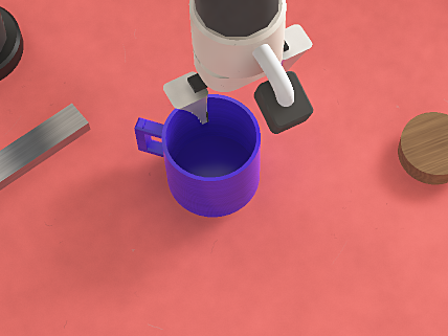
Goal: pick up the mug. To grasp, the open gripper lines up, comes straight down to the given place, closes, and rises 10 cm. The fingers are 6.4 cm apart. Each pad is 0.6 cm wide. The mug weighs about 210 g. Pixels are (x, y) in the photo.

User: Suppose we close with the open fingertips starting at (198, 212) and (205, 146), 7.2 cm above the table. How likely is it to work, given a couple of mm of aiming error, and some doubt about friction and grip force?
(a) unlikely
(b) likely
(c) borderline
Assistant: c
